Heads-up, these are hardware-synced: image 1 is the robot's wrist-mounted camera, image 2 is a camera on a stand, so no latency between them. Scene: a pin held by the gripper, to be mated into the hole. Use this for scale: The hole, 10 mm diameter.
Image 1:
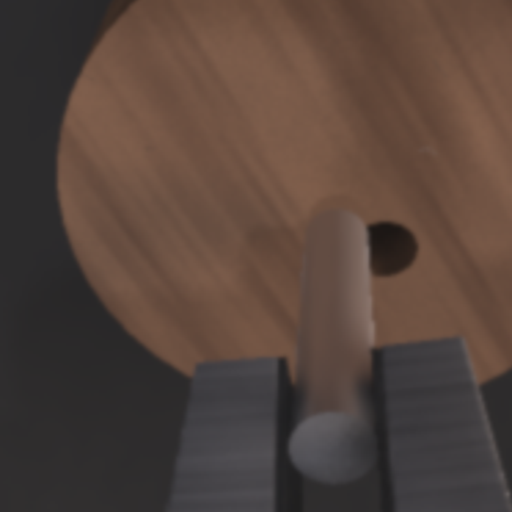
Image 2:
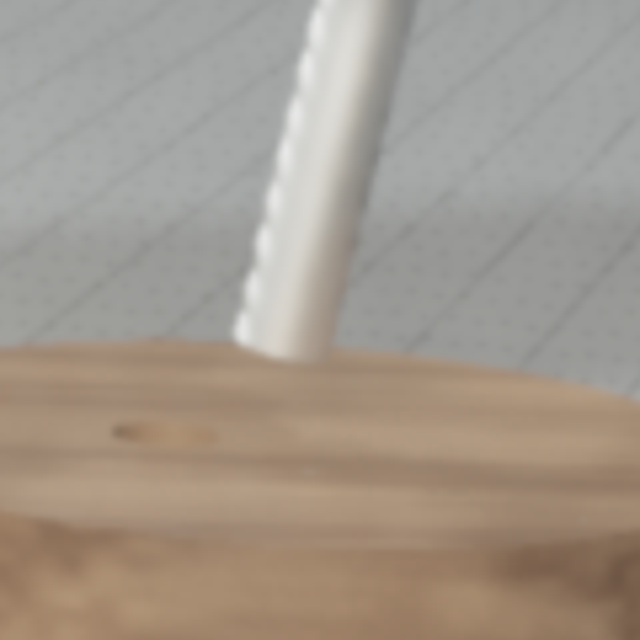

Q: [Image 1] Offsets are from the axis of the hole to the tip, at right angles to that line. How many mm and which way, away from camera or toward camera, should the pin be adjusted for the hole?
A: 8.2 mm away from the camera.

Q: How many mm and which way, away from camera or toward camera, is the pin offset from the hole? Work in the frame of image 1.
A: 8.2 mm toward the camera.

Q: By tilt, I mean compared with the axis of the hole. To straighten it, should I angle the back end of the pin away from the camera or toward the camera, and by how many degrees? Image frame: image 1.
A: Away from the camera, 10.5 degrees

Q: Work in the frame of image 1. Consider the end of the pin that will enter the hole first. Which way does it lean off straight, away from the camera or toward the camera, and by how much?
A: Away from the camera, 10.5°

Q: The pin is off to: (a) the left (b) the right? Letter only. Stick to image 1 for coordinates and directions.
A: a

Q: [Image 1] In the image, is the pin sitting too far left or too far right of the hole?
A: Left

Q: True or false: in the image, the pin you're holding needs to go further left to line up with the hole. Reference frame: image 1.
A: False
